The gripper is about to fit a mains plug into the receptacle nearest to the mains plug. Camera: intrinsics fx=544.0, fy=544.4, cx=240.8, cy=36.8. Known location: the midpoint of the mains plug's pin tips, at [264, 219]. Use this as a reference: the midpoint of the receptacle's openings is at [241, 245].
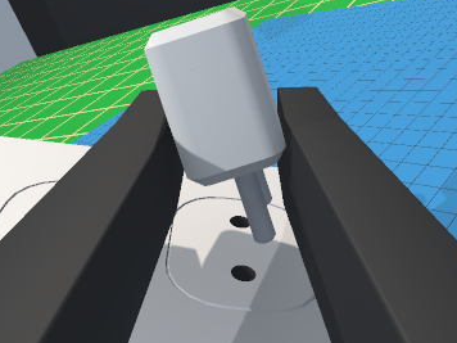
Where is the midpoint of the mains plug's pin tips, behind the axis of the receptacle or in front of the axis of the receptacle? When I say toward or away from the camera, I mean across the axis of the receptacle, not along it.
In front
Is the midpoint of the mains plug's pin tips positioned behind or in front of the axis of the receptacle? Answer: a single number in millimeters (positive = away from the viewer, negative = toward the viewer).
-3
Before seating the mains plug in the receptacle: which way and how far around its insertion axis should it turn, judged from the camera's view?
counterclockwise 2°
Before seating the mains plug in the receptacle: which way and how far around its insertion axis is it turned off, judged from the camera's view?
clockwise 2°
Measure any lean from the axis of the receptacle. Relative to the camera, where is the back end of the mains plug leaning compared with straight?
Away from the camera
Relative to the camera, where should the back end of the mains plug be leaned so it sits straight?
Toward the camera
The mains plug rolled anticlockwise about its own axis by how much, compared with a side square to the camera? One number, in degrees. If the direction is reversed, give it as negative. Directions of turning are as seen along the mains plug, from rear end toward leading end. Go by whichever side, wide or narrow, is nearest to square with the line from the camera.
-6
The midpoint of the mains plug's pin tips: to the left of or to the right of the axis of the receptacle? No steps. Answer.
Right
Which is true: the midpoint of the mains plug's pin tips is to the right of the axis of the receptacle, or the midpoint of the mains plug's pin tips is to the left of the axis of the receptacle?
Right
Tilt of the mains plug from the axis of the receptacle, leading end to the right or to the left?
Right
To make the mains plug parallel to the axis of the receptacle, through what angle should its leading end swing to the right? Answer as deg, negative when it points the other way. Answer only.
-27
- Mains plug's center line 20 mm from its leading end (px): [235, 131]
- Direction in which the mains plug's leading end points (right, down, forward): [0.31, 0.95, 0.06]
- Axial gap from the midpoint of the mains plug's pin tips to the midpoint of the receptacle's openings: 9 mm
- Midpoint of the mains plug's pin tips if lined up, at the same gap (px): [247, 208]
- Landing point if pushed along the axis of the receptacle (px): [258, 258]
